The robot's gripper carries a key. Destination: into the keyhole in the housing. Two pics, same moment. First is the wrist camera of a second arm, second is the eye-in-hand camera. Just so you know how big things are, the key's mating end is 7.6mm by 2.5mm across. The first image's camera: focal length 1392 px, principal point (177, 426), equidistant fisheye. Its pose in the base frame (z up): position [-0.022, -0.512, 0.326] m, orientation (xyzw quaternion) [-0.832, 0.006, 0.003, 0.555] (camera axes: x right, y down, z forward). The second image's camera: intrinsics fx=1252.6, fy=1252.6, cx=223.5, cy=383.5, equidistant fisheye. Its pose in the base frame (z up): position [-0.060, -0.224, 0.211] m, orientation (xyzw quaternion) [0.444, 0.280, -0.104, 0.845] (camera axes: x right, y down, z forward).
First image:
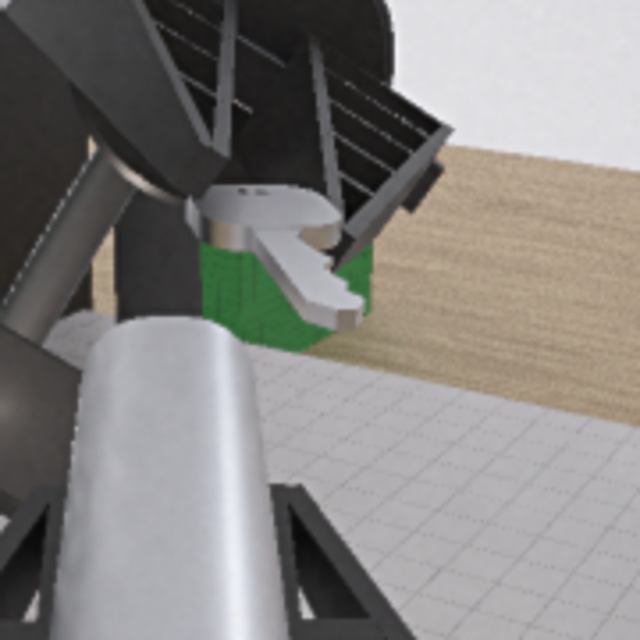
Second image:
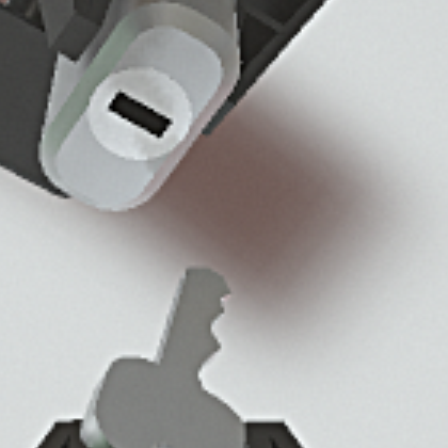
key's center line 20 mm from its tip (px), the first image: (297, 259)
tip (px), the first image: (346, 319)
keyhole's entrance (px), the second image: (139, 114)

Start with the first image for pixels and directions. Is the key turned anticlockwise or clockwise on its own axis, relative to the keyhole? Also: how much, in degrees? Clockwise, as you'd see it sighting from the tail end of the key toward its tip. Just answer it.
3° anticlockwise
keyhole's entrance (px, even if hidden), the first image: (167, 455)

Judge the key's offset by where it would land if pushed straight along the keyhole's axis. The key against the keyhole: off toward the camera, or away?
toward the camera

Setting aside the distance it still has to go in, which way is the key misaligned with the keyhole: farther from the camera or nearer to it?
Nearer
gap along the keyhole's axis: 7.6 mm
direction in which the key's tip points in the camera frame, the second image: [0.12, -0.54, 0.83]
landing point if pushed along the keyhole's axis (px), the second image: (209, 247)

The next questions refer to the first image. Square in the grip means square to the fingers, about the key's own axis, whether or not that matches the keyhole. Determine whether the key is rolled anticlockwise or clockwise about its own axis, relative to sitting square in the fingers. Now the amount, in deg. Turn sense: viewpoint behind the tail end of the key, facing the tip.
29° clockwise
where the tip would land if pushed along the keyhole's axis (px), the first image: (354, 347)
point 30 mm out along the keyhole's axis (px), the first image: (167, 343)
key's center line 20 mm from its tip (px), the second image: (190, 355)

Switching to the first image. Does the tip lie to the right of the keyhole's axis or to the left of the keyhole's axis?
right

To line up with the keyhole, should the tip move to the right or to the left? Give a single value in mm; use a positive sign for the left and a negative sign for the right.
+21.0

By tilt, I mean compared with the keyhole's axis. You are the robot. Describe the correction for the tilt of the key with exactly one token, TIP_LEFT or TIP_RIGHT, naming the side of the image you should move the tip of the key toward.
TIP_LEFT

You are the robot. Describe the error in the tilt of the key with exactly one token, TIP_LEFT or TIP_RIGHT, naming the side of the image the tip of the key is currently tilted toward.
TIP_RIGHT
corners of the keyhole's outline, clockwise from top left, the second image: (119, 90), (173, 120), (159, 138), (106, 108)
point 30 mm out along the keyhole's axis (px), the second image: (132, 237)
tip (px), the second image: (210, 278)

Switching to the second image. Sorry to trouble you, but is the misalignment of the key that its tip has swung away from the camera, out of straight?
Yes

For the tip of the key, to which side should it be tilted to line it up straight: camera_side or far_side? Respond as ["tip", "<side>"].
["tip", "camera_side"]
